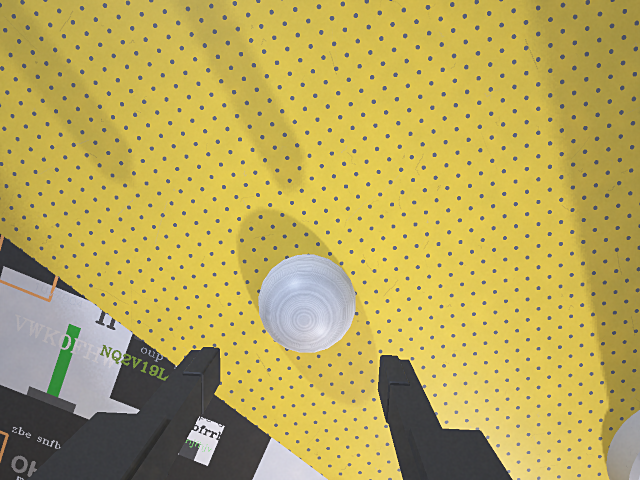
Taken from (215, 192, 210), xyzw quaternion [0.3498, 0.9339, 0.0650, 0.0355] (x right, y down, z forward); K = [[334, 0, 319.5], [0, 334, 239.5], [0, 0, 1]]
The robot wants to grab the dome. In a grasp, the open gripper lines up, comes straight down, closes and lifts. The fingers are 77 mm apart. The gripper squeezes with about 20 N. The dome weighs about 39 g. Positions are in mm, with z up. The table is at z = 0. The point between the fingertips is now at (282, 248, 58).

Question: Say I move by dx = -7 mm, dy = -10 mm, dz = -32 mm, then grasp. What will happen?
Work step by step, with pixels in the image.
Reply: Open fingertips: (234, 318) and (368, 324)
Their height above the table: 27 mm
Way in: clear.
The fingers overlap it by 5 mm from their tips.
They meet a corner or a slope.
That's too steep for friction to hold.
Answer: It slips out of the fingers as they lift.

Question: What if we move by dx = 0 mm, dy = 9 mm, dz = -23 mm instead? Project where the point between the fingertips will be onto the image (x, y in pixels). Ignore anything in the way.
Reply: (313, 358)

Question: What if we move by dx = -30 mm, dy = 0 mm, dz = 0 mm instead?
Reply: (345, 331)
